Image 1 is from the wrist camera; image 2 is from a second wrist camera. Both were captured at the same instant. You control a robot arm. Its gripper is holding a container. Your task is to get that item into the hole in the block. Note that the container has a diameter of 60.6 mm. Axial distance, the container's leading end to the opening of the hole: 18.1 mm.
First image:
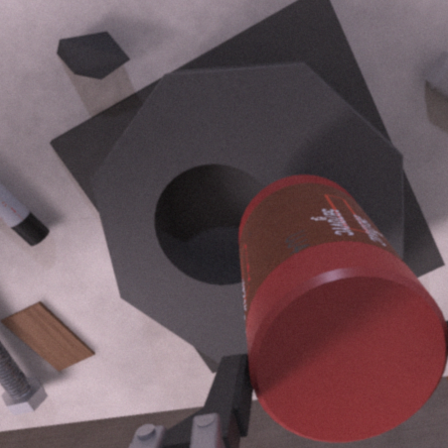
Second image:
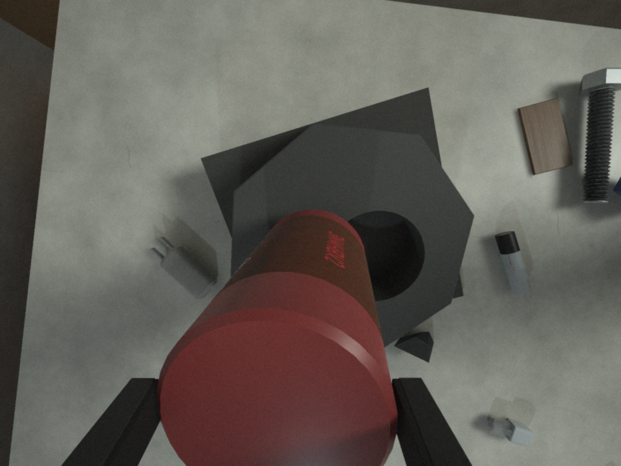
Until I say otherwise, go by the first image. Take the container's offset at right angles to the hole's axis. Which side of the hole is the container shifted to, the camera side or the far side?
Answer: The camera side, 10.5 mm.
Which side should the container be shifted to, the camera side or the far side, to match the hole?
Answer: The far side, 10.5 mm.
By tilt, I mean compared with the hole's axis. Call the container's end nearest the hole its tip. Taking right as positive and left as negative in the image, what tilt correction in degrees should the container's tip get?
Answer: 6.8°
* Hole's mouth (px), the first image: [218, 227]
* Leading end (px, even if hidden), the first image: [302, 236]
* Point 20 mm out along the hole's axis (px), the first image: [213, 240]
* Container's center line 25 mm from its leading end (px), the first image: [309, 255]
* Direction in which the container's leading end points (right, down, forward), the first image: [-0.17, -0.43, 0.89]
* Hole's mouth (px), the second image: [376, 258]
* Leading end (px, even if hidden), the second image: [313, 258]
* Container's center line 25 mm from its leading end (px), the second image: [309, 275]
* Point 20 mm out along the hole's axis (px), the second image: [383, 270]
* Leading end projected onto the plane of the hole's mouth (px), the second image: [312, 248]
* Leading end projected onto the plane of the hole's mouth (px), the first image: [302, 225]
